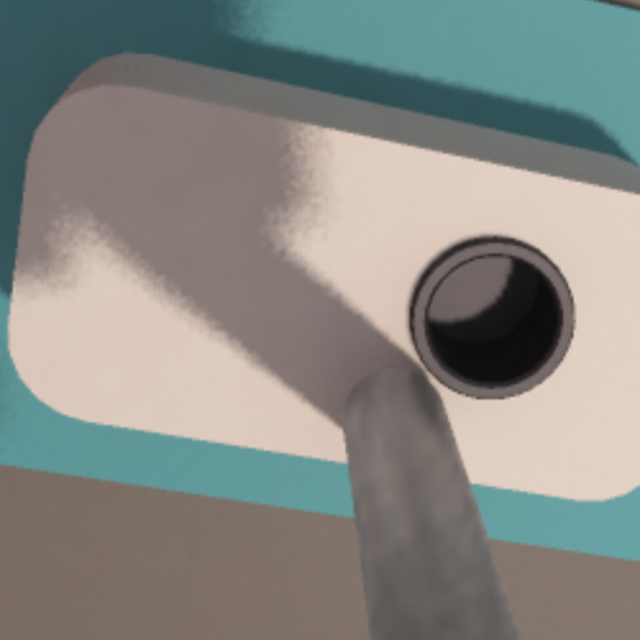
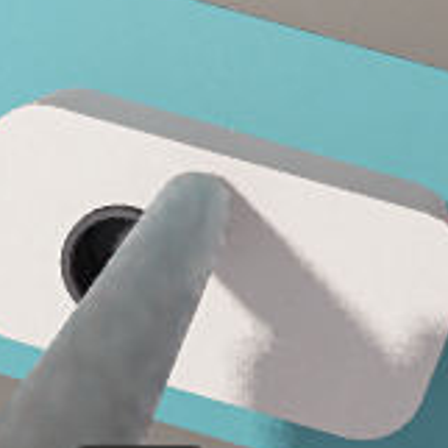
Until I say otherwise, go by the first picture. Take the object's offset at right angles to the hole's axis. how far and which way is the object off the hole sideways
16.6 mm left
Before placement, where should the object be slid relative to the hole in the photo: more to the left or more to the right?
It should be slid more to the right.
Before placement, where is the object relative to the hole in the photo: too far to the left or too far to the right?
It's too far to the left.
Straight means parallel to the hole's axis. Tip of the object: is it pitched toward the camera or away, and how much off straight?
Away, 2°
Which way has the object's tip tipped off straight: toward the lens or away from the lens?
Away from the lens, by 2°.
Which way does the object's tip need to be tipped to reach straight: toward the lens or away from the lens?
Toward the lens, by 2°.
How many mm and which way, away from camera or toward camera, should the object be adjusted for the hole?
7.6 mm toward the camera.
